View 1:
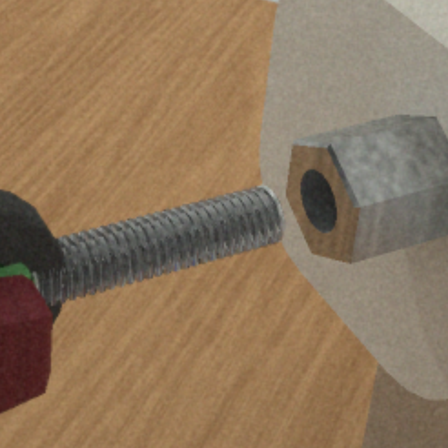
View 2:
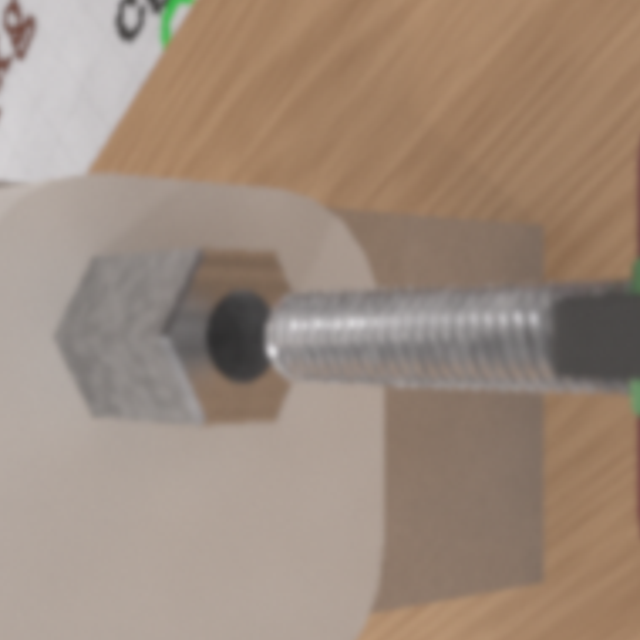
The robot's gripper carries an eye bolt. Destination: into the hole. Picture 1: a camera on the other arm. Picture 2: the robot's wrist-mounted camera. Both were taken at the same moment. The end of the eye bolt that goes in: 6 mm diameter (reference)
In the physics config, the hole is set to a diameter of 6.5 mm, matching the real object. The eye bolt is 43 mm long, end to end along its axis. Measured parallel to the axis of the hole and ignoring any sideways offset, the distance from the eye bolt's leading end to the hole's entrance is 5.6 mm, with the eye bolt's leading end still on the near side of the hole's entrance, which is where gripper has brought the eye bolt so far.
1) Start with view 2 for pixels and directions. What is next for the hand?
It's lined up and straight, so push it straight in.
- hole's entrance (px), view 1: (318, 201)
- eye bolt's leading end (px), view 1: (270, 213)
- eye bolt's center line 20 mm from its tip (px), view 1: (82, 264)
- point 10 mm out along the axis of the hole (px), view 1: (230, 224)
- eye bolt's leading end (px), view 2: (299, 336)
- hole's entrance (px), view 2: (242, 336)
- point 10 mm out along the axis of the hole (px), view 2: (347, 336)
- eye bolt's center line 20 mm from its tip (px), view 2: (560, 336)
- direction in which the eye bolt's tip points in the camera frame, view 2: [-0.60, 0.00, 0.80]
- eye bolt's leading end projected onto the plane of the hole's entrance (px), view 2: (242, 336)
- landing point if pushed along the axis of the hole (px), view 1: (318, 201)
